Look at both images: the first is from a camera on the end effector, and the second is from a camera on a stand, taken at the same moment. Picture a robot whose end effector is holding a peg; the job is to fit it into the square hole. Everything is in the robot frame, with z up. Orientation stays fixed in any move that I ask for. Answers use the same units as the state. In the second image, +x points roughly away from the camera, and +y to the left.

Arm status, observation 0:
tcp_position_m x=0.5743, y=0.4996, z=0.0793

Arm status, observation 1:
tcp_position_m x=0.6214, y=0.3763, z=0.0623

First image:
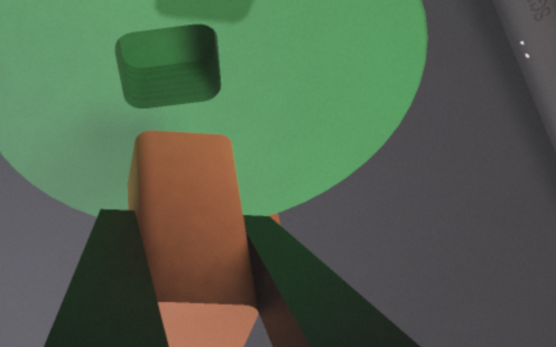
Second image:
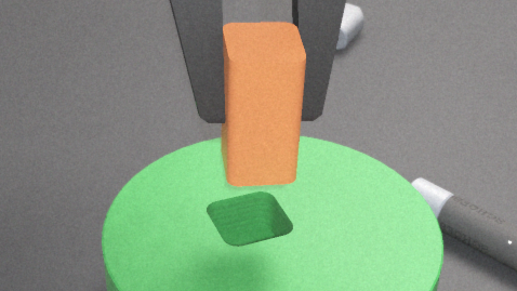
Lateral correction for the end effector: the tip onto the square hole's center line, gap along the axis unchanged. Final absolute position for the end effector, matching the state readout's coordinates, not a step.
x=0.6259, y=0.3780, z=0.0623

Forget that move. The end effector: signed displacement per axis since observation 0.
x=0.0471, y=-0.1233, z=-0.0170
